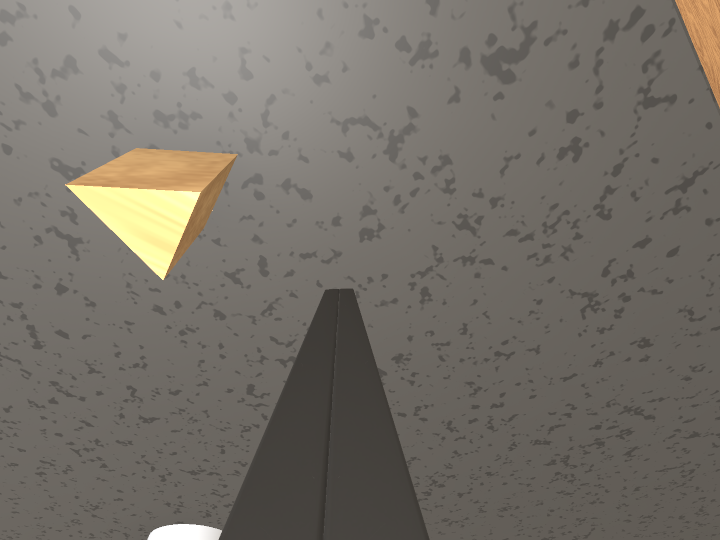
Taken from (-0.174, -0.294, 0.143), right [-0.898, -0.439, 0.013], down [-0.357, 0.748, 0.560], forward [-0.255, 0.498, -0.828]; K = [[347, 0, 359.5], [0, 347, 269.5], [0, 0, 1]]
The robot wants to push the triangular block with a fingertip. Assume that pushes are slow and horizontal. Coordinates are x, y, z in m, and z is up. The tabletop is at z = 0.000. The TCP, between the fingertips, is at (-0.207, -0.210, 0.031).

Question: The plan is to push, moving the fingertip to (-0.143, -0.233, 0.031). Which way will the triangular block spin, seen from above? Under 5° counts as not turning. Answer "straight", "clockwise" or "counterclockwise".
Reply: counterclockwise
